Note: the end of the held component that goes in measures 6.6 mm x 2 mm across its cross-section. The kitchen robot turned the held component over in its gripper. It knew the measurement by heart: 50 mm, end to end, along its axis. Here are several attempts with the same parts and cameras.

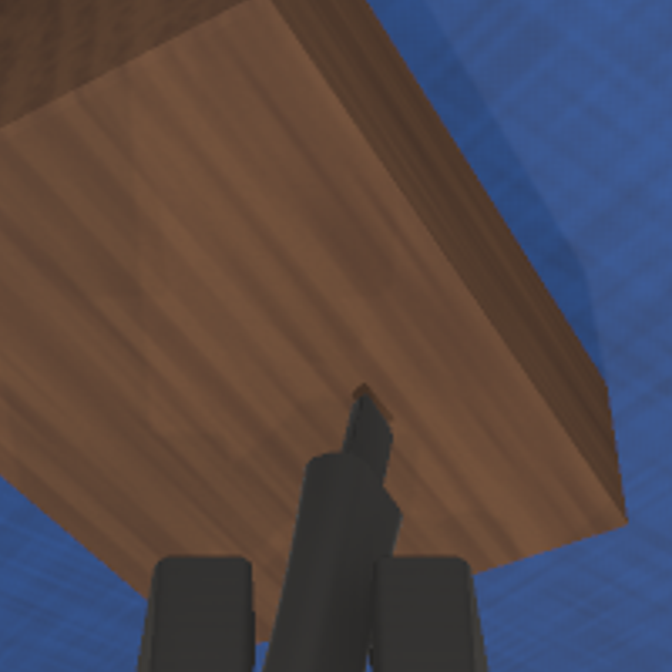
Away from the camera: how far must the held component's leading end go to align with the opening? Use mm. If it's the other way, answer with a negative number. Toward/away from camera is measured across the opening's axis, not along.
0
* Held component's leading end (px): (372, 412)
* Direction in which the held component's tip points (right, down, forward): [0.18, -0.76, 0.62]

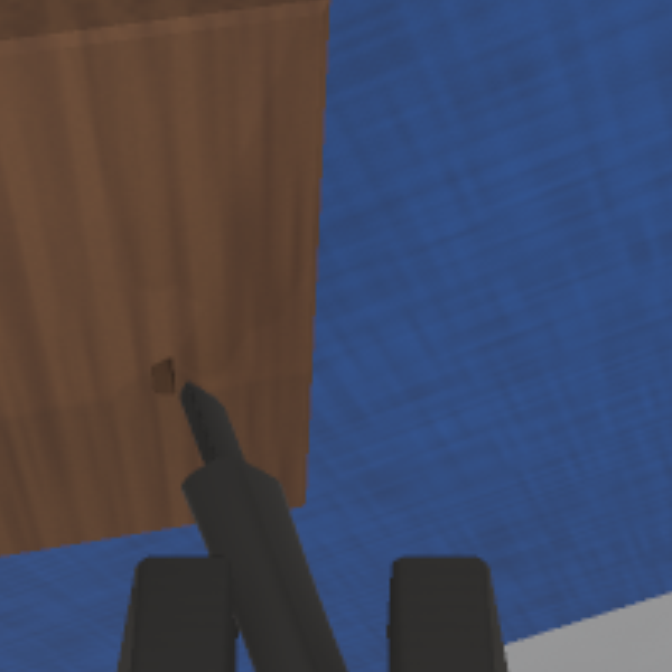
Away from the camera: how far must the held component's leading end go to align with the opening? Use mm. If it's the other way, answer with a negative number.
-1
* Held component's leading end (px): (197, 394)
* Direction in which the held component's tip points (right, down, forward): [-0.33, -0.83, 0.44]

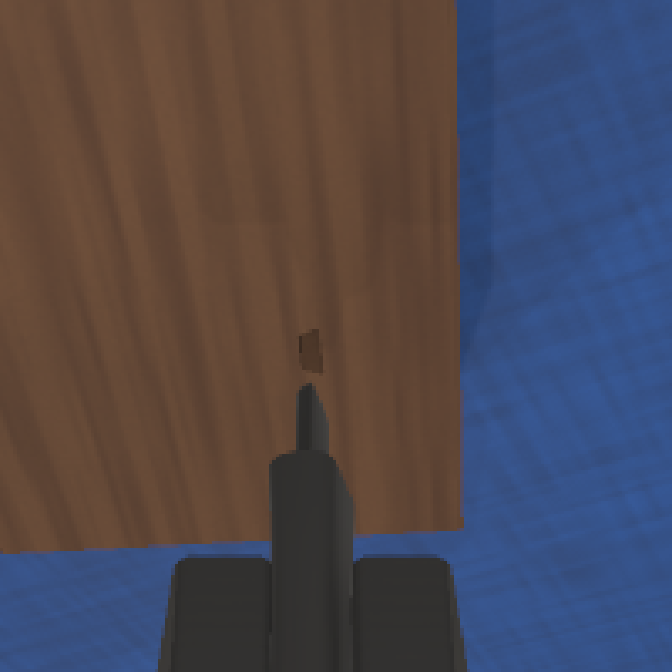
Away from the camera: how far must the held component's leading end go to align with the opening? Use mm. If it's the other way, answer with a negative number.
-2
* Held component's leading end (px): (311, 399)
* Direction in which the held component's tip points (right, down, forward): [0.00, -0.82, 0.58]

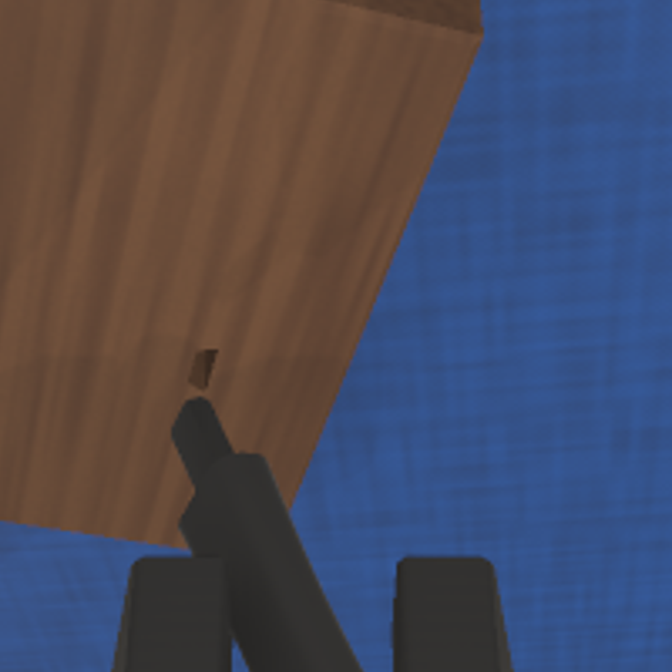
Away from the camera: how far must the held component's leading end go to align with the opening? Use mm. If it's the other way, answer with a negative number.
4
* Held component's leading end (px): (185, 414)
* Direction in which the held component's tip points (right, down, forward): [-0.37, -0.75, 0.55]

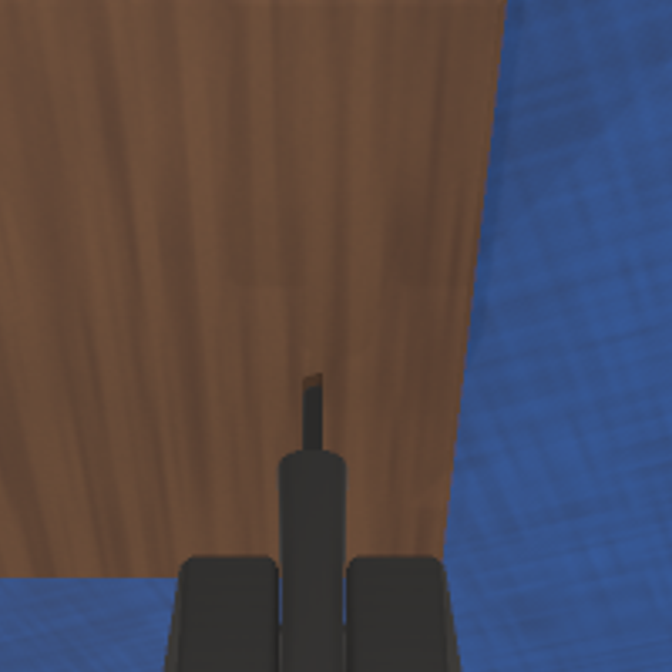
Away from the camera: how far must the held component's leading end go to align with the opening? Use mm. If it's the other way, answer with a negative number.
0
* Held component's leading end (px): (312, 402)
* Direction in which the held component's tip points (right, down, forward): [0.00, -0.81, 0.59]

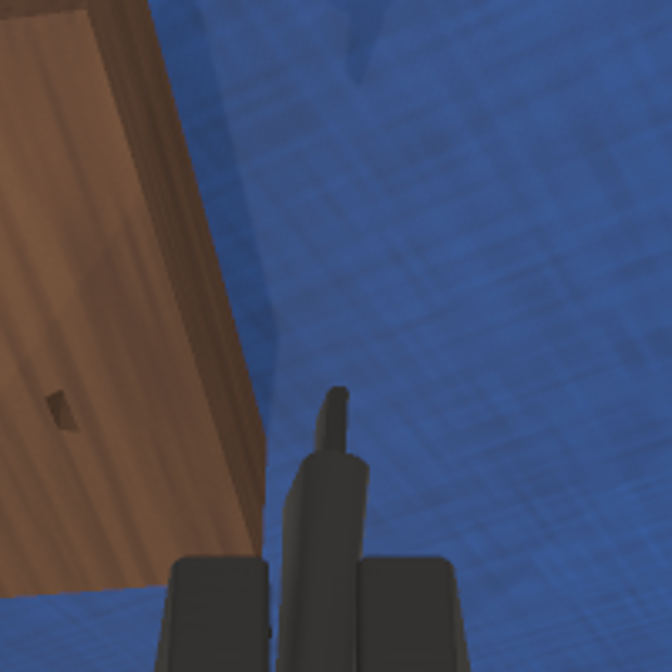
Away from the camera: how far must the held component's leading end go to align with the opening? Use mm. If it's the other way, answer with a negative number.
8
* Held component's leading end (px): (331, 401)
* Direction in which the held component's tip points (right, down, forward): [0.05, -0.81, 0.59]

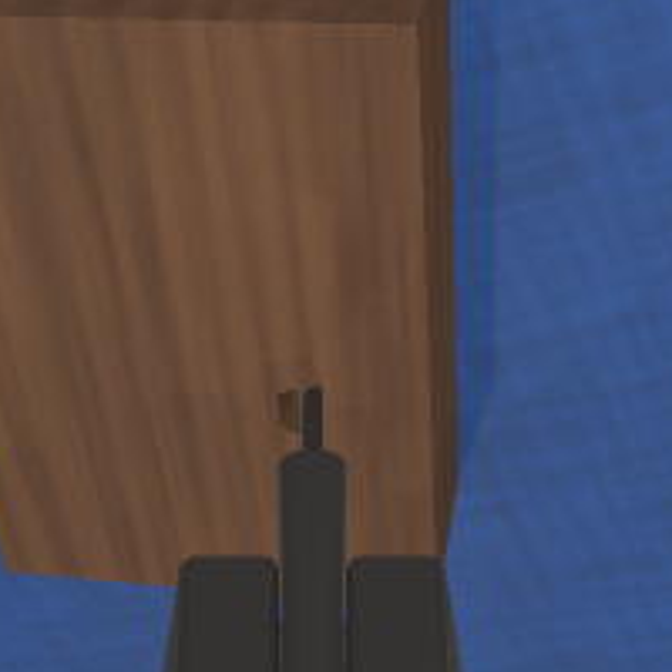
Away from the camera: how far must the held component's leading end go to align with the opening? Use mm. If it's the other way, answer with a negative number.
9
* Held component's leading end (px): (312, 402)
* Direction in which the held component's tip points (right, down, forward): [0.00, -0.81, 0.59]

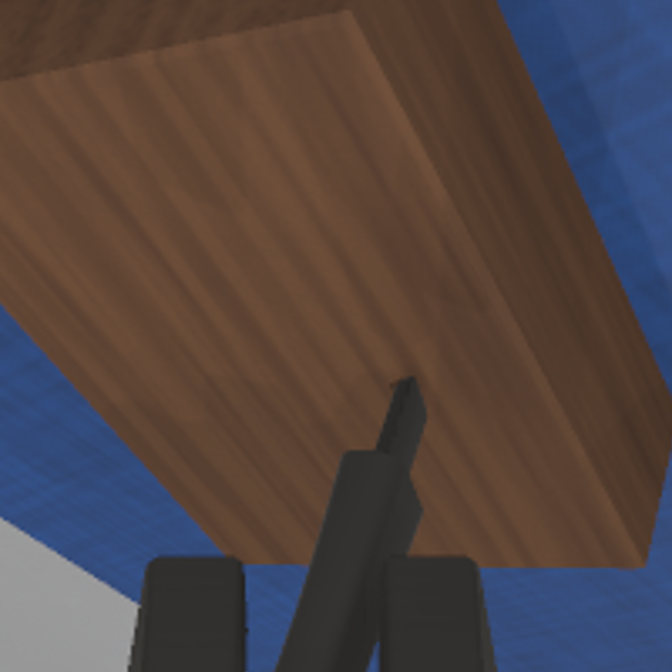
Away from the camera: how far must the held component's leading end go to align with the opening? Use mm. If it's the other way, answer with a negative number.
3
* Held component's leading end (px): (413, 392)
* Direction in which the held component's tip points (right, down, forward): [0.29, -0.84, 0.45]
